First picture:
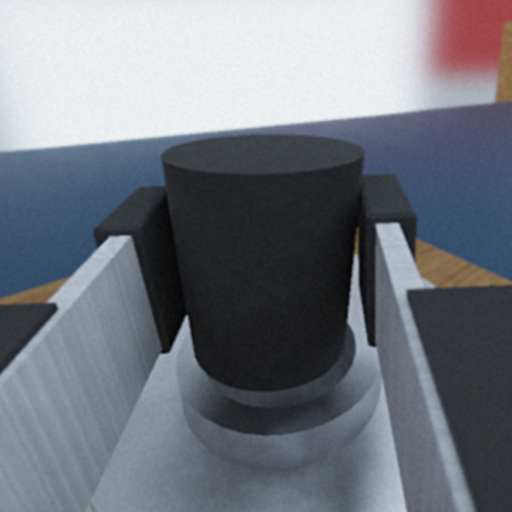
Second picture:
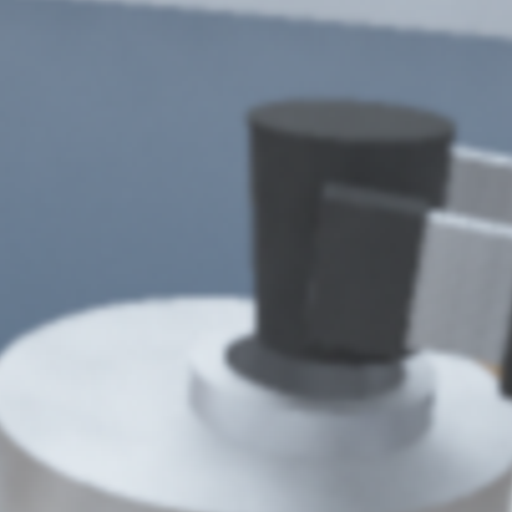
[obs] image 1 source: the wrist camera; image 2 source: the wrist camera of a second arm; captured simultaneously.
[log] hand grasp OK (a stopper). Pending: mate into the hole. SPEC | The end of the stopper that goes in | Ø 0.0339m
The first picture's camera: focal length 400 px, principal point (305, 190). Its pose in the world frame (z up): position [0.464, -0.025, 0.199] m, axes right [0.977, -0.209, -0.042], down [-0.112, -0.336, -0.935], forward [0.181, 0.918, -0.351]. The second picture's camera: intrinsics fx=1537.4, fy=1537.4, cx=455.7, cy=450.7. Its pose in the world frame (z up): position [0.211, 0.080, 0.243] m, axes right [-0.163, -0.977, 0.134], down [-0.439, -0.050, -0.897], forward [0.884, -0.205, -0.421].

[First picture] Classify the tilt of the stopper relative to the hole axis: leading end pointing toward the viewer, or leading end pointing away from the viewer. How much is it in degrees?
toward, 3°

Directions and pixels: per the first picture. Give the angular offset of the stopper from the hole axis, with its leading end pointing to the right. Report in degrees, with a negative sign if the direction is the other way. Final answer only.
-3

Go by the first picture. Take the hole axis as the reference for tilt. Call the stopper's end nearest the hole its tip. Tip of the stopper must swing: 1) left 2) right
2

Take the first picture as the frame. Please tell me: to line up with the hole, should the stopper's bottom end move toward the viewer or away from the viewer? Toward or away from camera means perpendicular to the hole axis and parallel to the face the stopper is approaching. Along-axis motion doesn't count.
away

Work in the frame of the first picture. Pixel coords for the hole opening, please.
(280, 342)

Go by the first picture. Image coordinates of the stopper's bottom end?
(270, 334)

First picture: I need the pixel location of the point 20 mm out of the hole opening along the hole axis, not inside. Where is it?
(274, 266)

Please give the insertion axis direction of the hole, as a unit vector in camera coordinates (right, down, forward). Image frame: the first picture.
[0.04, 0.94, 0.35]

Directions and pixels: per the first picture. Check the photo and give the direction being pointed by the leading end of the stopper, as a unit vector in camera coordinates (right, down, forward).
[0.00, 0.96, 0.29]

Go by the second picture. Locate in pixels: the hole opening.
(315, 362)

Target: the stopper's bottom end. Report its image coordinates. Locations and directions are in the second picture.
(342, 336)

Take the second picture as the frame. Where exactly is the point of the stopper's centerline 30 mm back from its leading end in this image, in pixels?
(349, 172)

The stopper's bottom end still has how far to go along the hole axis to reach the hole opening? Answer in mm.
6 mm

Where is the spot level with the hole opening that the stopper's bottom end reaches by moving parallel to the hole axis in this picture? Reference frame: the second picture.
(339, 368)

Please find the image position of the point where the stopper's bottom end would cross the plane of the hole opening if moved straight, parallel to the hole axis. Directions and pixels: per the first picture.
(272, 357)

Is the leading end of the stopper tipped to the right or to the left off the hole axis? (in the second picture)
right

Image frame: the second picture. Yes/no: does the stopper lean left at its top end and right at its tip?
yes
